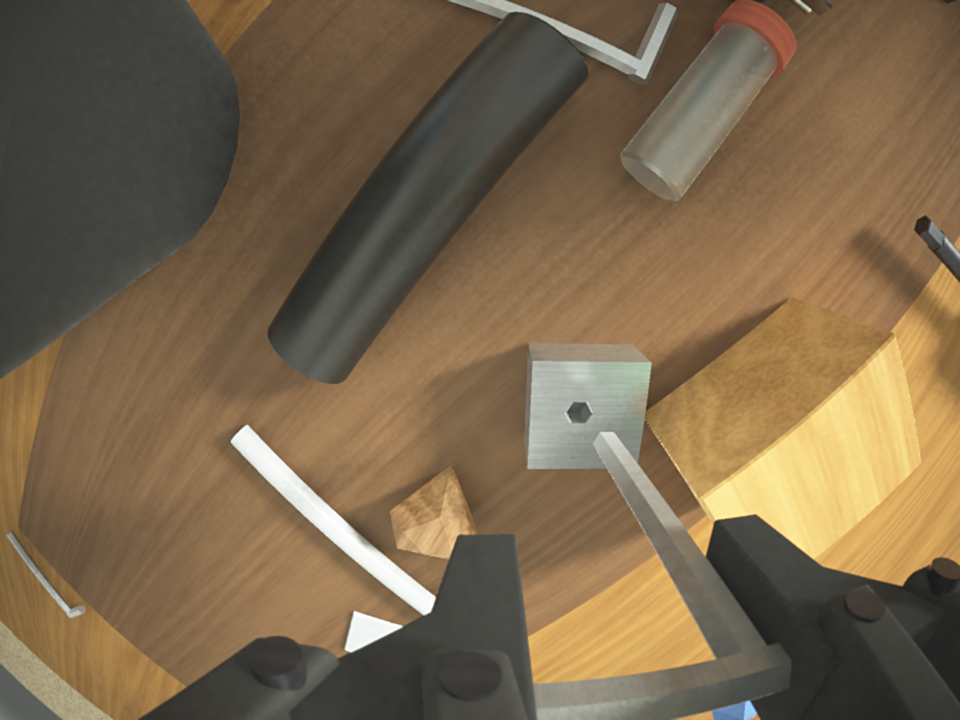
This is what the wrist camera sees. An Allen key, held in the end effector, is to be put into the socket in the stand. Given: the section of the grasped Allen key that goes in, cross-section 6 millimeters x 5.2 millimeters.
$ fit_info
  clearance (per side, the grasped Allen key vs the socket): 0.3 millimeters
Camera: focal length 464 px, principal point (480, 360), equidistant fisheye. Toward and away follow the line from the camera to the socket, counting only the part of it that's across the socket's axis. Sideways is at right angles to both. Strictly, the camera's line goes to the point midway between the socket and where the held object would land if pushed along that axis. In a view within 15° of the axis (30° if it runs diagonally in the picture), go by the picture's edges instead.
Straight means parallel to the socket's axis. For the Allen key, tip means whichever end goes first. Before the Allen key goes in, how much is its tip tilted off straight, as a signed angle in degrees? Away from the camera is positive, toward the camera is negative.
+3.4°

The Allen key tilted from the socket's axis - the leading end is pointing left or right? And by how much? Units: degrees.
Left, 4.0°

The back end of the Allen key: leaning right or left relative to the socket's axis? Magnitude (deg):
Right, 4.0°

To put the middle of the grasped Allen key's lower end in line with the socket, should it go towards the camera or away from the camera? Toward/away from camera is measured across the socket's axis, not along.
Towards
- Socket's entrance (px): (579, 413)
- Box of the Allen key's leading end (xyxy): [593, 431, 617, 453]
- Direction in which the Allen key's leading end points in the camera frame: [0.00, -0.21, 0.98]
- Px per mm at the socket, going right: 4.0

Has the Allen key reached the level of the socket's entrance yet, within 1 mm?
No
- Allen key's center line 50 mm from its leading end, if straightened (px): (678, 609)
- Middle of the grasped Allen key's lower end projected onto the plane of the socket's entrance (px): (591, 413)
